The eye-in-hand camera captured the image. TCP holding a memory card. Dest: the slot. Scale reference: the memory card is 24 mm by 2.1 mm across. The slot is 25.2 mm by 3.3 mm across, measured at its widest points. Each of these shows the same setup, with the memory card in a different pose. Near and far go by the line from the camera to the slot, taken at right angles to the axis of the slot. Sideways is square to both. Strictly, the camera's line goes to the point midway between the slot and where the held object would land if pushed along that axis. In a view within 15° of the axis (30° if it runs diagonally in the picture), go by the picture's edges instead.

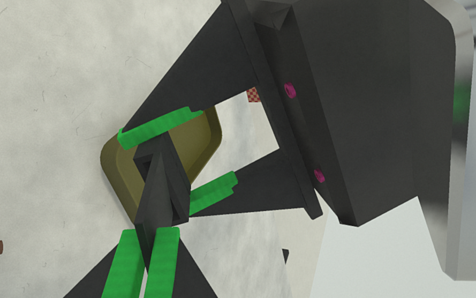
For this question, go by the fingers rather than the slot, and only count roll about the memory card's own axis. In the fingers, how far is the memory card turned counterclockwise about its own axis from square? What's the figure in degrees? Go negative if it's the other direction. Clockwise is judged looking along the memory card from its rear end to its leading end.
5
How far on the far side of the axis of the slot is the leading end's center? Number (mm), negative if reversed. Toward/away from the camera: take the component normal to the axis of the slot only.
-5.0
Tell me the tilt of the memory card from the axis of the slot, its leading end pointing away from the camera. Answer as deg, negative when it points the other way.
0
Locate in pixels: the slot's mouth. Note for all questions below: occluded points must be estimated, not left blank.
(162, 192)
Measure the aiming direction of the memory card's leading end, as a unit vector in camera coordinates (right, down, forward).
[-0.12, -0.45, 0.89]

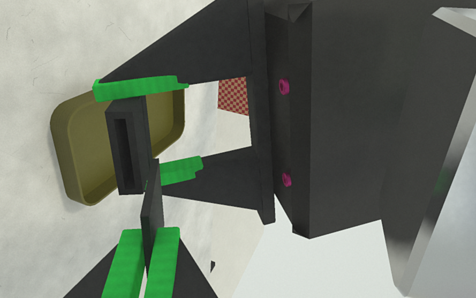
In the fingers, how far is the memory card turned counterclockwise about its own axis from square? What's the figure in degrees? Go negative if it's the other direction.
0
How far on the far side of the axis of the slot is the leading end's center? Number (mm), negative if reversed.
7.9
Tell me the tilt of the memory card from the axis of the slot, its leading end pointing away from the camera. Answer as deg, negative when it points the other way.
8
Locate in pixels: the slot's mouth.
(125, 156)
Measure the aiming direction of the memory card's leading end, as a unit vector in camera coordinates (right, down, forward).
[-0.19, -0.34, 0.92]

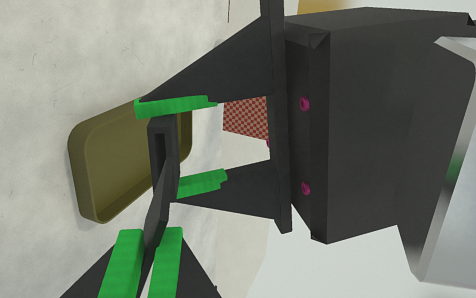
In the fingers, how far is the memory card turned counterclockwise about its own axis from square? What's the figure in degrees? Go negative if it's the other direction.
-21
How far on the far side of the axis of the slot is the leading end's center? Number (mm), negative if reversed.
2.3
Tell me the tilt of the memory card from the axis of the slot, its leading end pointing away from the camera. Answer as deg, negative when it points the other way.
1
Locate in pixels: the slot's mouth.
(162, 167)
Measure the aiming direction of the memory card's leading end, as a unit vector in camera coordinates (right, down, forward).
[-0.18, -0.39, 0.91]

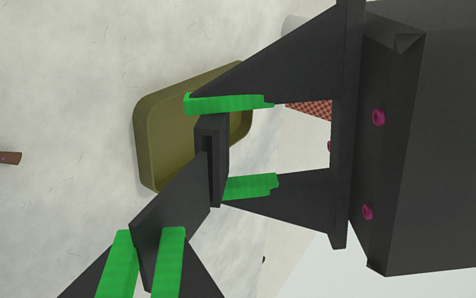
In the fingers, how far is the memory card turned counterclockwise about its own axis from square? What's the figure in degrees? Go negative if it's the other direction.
2
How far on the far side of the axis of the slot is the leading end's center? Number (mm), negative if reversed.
2.2
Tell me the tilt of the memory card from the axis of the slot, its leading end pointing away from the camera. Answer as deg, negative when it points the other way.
-9
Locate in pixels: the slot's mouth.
(207, 170)
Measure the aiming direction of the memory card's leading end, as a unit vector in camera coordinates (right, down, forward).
[0.39, -0.48, 0.79]

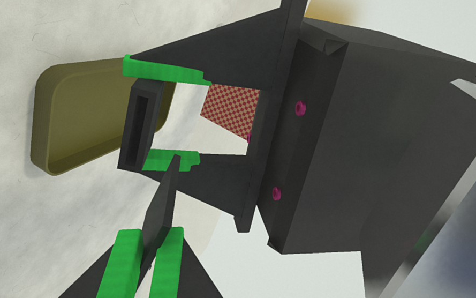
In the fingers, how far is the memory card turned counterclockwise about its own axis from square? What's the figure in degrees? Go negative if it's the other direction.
-26
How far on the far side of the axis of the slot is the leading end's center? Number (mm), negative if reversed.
9.9
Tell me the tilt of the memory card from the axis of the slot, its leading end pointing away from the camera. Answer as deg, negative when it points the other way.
0
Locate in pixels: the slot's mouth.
(136, 132)
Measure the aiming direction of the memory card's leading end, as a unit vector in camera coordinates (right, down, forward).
[-0.12, -0.45, 0.89]

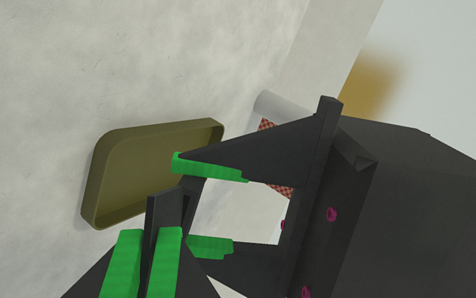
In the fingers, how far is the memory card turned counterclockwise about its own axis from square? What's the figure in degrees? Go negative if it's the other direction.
-7
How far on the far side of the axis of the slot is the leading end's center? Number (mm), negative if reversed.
-5.6
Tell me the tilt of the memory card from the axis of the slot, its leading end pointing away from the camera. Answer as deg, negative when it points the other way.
19
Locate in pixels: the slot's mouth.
(176, 225)
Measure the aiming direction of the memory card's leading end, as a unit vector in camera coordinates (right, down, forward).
[0.01, 0.07, 1.00]

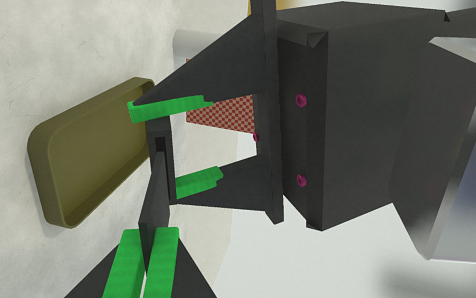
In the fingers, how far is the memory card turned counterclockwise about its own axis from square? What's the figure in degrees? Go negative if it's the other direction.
0
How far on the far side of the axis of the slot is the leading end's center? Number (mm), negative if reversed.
0.1
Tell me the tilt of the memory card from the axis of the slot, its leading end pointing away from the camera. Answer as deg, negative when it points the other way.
-2
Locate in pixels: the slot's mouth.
(162, 170)
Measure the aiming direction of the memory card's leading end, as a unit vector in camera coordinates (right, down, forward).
[-0.12, -0.45, 0.89]
